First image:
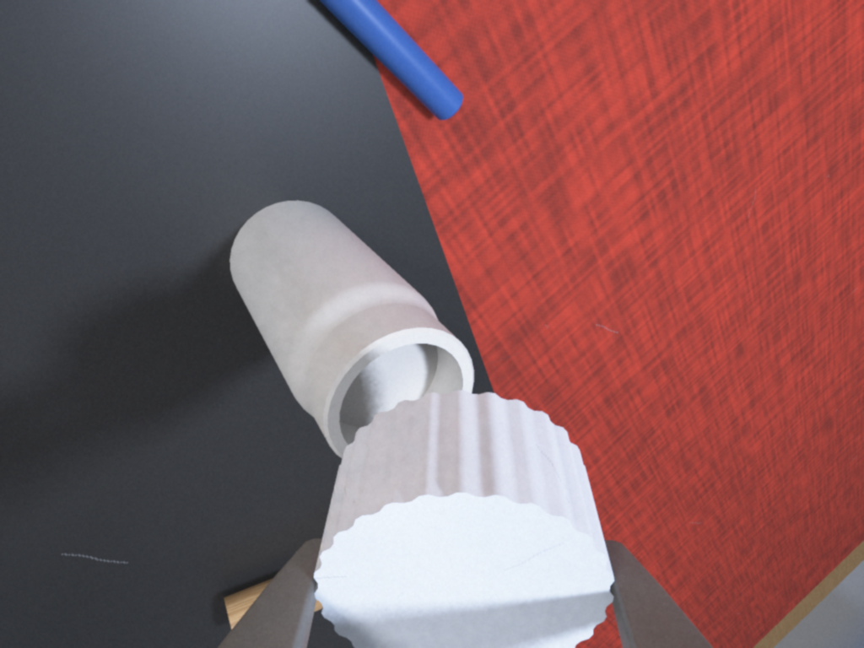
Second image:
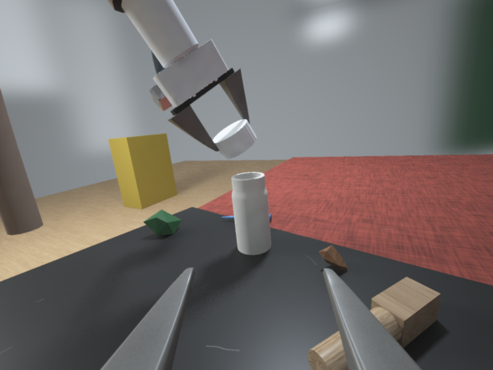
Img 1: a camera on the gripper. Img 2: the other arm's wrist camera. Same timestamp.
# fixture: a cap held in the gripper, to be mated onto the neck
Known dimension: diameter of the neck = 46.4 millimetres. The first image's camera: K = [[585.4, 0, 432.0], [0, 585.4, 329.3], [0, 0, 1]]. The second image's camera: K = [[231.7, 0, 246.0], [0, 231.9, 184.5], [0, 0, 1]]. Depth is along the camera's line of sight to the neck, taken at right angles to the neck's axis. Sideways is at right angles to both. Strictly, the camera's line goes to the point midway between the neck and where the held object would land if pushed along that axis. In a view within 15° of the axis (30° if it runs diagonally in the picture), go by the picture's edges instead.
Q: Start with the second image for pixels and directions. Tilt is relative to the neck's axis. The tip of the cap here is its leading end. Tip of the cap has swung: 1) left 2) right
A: 2
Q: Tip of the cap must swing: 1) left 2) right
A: 1
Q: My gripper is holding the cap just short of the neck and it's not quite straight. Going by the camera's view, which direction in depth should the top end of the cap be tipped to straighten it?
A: Away from the camera
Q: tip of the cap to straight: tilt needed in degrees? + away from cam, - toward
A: -15.4°
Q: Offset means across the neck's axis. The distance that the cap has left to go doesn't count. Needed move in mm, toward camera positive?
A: 3.3 mm
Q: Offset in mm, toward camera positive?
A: -3.3 mm
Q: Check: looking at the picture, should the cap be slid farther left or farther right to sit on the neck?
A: Farther right
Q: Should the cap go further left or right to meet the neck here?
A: right
